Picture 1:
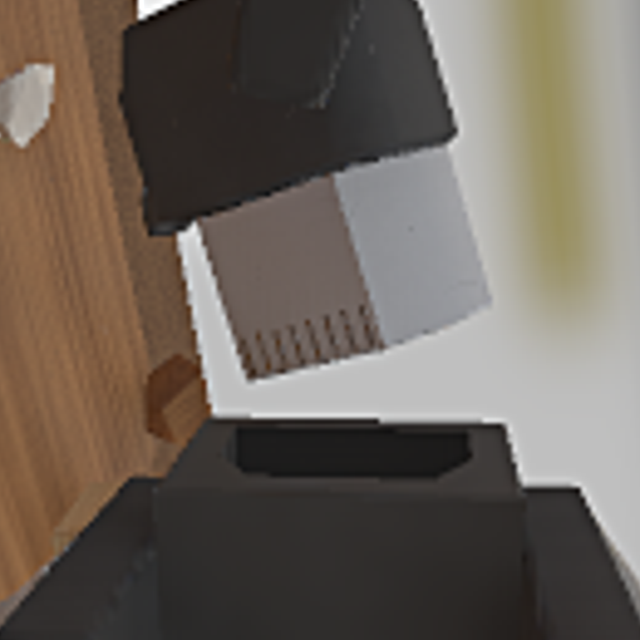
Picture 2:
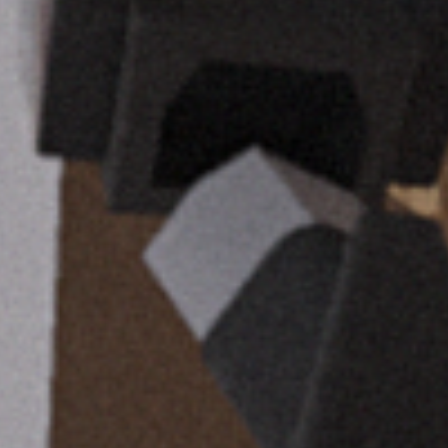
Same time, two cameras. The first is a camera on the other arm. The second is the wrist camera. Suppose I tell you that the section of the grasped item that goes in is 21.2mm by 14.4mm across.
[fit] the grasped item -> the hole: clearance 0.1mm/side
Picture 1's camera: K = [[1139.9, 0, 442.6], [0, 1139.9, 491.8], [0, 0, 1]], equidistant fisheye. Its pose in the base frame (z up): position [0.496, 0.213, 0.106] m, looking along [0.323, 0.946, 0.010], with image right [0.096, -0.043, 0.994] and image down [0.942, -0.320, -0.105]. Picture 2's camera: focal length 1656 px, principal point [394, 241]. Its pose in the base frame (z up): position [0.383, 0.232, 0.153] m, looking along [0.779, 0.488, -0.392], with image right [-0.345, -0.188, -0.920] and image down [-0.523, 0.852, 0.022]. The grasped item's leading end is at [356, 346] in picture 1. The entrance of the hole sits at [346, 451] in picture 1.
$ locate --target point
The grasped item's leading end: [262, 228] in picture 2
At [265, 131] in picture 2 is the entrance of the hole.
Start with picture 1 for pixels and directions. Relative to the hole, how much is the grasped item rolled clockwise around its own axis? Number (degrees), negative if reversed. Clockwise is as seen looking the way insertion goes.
+28

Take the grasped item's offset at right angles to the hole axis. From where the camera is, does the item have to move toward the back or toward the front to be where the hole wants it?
front

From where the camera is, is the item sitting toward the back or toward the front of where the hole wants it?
back

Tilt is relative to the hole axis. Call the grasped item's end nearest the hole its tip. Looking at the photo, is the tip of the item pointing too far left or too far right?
It's pointing too far right.

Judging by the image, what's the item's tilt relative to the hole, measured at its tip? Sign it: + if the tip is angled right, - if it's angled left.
18°

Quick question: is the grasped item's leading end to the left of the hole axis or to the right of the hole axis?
right

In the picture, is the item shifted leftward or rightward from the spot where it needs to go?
It's shifted rightward.

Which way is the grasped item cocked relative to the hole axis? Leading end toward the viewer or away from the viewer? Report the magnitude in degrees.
5 deg toward

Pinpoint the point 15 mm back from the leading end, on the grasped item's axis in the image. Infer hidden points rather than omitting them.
[307, 185]

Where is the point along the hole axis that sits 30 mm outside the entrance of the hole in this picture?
[351, 93]

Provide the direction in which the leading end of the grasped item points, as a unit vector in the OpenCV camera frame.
[0.28, 0.93, 0.24]

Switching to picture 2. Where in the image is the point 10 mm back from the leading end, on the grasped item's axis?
[308, 288]

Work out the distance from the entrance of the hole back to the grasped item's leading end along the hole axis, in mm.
8

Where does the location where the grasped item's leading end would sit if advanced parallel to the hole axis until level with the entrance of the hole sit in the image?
[249, 189]

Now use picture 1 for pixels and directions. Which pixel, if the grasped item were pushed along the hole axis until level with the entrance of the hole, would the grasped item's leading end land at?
[356, 430]
